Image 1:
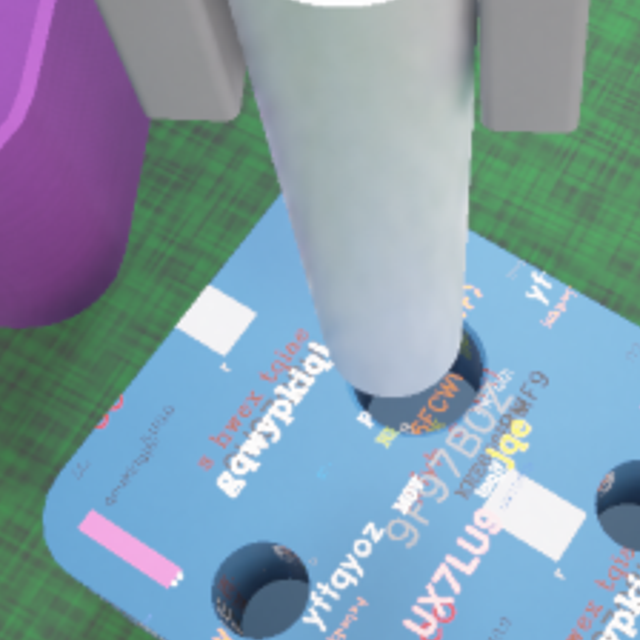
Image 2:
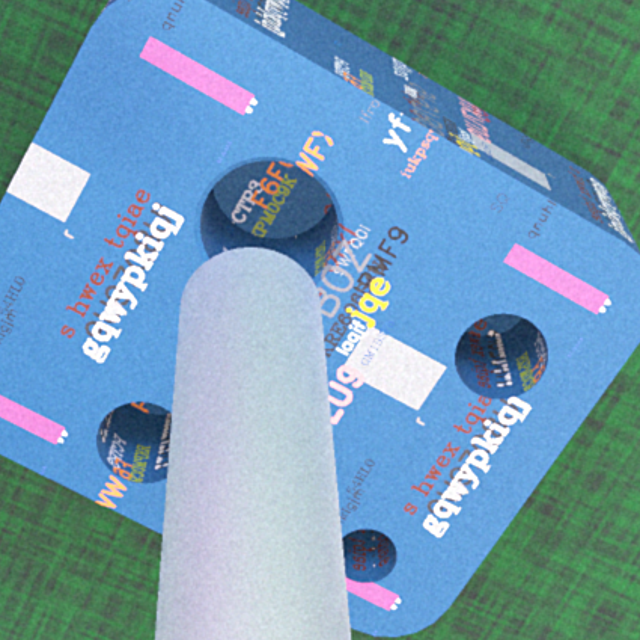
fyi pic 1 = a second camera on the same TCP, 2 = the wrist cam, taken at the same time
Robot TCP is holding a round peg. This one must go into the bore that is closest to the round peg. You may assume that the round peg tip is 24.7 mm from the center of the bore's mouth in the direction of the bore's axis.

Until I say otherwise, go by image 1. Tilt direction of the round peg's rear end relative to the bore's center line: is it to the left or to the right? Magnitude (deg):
1 degree right
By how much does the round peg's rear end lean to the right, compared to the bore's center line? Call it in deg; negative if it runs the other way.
1
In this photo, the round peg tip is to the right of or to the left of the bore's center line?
left
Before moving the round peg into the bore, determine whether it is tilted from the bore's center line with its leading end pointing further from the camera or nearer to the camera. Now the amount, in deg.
6 degrees further
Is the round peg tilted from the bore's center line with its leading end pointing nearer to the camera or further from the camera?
further
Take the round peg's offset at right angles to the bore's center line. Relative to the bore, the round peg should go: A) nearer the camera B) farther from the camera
B
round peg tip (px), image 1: [393, 331]
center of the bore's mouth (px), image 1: [416, 369]
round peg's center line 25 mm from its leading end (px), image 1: [386, 274]
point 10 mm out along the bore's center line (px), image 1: [412, 346]
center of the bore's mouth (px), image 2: [268, 229]
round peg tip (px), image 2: [250, 311]
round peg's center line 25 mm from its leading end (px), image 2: [251, 402]
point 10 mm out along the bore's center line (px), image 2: [266, 251]
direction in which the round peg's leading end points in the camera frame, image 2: [-0.05, -0.50, 0.87]
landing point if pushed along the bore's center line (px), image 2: [258, 251]
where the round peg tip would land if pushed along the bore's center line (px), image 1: [404, 390]
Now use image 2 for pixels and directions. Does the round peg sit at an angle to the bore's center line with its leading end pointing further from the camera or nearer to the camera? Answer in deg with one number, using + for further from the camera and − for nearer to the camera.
-5
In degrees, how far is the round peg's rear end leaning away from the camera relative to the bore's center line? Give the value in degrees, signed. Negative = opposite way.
5
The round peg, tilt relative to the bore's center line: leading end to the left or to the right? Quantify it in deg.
4 degrees left
